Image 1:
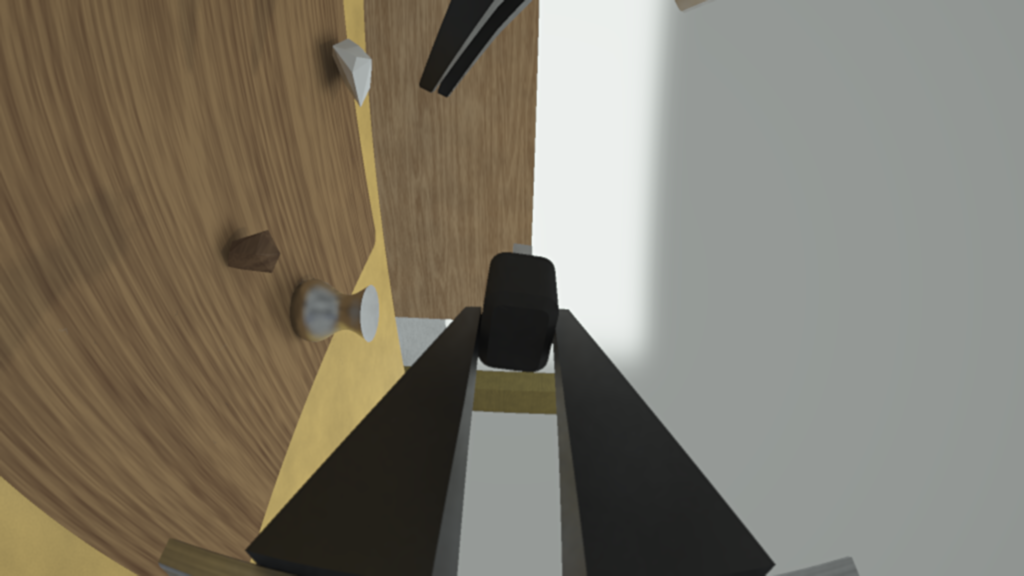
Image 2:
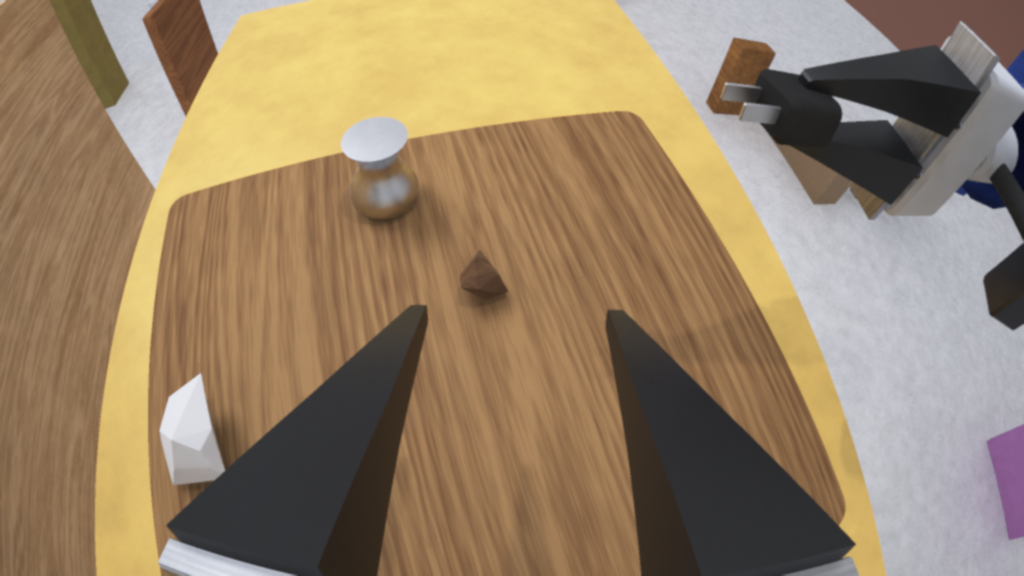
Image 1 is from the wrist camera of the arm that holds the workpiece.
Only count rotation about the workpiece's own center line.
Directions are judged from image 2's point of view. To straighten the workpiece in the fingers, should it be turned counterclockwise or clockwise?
Clockwise

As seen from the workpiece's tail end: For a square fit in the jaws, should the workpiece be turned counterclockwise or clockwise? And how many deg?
6.6 degrees counterclockwise

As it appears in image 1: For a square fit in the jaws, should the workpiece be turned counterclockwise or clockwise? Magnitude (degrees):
6.6 degrees counterclockwise
